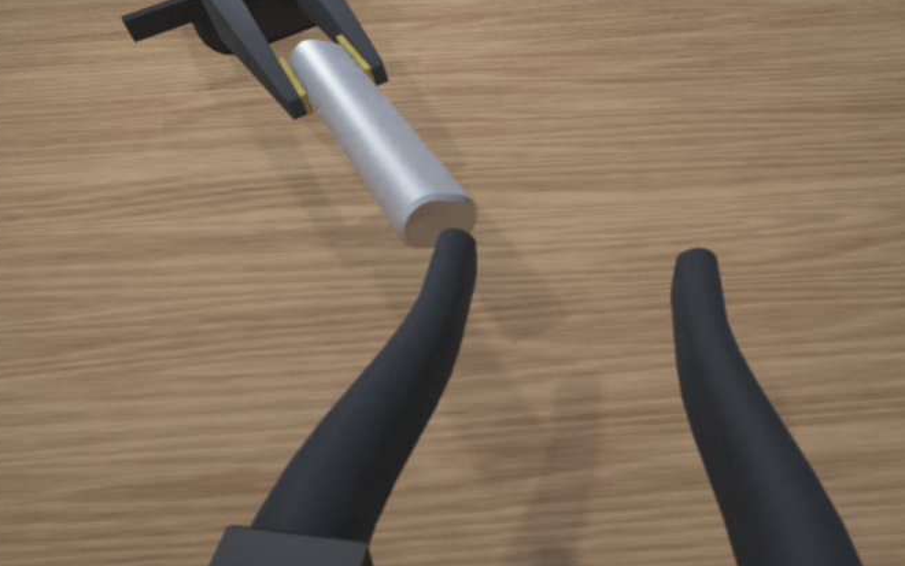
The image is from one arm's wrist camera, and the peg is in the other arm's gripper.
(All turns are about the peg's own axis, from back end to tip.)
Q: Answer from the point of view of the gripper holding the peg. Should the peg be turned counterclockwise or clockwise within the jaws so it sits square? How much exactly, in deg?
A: Clockwise, 32 degrees

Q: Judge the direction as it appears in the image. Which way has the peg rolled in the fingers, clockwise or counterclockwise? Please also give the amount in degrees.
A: Clockwise, 32 degrees
